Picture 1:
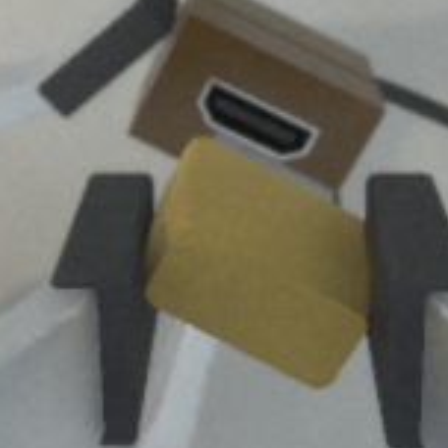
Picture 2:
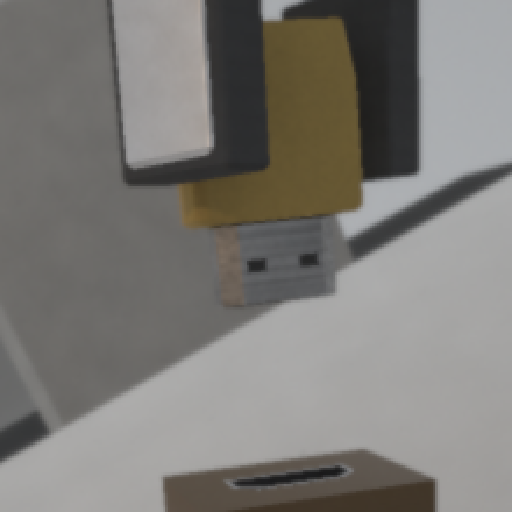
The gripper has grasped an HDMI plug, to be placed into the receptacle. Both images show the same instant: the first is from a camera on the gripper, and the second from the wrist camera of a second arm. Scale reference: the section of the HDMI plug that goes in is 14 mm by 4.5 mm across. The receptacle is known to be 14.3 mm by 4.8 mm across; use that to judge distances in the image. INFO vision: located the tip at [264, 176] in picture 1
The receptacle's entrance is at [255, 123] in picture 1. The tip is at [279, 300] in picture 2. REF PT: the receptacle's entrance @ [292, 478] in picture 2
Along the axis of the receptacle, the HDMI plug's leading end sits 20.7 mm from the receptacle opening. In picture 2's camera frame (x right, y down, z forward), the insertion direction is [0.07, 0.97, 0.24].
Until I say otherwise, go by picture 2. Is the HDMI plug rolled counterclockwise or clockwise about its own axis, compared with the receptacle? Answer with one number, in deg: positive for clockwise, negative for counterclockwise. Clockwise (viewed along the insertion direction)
1
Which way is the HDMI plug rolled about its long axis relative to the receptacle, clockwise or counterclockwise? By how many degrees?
1° clockwise
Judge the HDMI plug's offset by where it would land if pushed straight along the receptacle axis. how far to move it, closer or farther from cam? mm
closer, 1.9 mm
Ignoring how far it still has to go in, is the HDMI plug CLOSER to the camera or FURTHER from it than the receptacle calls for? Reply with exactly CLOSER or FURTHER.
FURTHER
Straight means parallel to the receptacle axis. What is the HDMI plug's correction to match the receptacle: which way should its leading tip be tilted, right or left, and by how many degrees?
Left, 2 degrees
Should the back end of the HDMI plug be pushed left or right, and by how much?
Right, 2°
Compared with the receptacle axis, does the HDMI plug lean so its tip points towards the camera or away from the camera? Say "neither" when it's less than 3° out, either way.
neither
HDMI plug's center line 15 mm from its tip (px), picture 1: [260, 237]
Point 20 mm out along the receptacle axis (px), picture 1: [254, 188]
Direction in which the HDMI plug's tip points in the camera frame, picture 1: [0.10, -0.27, 0.96]
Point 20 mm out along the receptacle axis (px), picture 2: [284, 307]
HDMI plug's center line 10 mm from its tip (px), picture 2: [271, 211]
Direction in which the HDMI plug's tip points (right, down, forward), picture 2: [0.10, 0.96, 0.25]
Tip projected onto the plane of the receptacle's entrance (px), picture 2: [287, 474]
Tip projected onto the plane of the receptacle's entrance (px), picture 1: [263, 110]
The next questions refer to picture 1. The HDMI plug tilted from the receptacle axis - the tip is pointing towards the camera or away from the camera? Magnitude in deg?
1° away
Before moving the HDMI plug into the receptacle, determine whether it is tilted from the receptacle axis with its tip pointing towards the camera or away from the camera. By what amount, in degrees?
1° away
